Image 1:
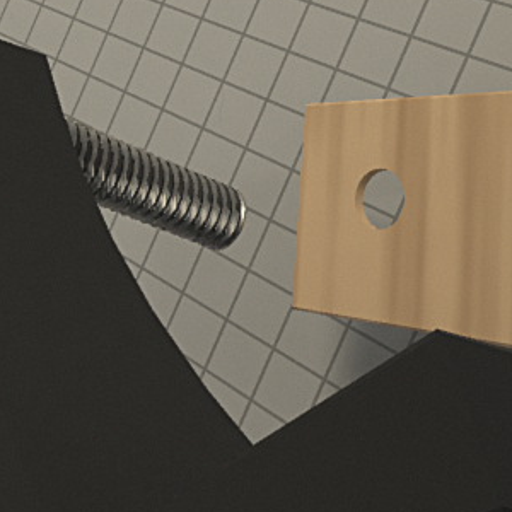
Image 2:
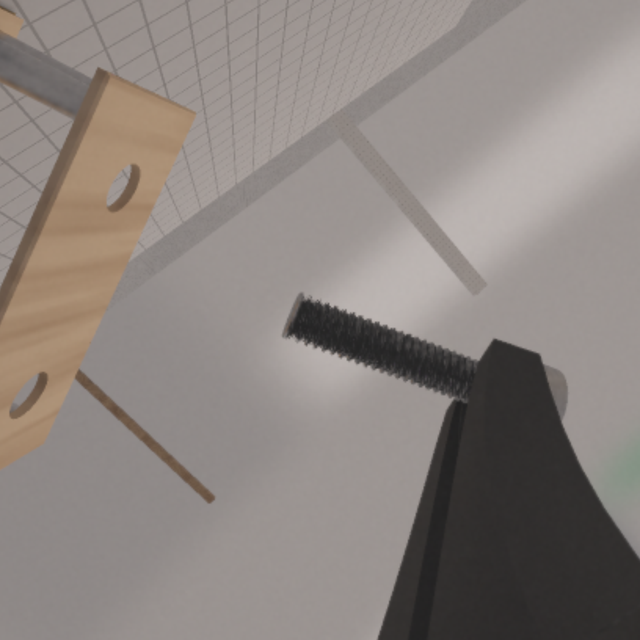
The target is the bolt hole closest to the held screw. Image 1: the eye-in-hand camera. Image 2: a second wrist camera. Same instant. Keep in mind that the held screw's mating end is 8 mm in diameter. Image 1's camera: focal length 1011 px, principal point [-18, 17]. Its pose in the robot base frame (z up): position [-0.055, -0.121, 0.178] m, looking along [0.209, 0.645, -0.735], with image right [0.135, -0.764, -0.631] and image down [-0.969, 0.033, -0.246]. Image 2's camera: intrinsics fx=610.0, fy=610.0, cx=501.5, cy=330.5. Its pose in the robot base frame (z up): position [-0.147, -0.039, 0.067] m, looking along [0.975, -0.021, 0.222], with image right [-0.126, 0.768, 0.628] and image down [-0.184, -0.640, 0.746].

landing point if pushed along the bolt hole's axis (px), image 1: [406, 249]
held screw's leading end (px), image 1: [225, 219]
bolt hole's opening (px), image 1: [379, 198]

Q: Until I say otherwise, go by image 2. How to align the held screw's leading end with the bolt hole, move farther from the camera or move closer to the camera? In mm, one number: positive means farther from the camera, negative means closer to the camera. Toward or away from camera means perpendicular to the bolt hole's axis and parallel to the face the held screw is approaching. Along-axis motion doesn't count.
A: 5.4

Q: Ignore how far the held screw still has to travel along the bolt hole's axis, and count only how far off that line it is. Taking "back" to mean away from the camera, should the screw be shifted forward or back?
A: back
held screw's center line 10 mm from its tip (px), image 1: [158, 192]
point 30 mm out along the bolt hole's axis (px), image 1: [210, 165]
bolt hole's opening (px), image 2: [123, 188]
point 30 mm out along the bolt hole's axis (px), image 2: [305, 278]
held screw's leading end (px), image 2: [290, 314]
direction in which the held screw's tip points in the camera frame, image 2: [-0.86, -0.36, -0.37]
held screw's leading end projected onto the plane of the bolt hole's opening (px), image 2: [88, 216]

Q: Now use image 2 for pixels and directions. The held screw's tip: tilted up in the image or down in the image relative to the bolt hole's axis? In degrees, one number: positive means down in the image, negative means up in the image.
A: 5

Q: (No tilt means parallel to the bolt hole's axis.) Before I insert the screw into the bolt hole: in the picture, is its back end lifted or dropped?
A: Lifted
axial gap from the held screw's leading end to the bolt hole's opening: 31.2 mm

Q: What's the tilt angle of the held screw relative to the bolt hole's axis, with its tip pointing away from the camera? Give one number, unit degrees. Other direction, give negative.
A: -10

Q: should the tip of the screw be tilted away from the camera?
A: yes
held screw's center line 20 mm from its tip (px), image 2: [408, 358]
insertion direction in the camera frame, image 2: [-0.87, -0.45, -0.20]

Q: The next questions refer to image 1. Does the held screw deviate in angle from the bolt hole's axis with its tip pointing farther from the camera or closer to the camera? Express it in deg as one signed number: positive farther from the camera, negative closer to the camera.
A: -4

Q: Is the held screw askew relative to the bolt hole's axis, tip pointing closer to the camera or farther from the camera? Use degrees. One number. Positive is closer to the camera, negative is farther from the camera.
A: 4
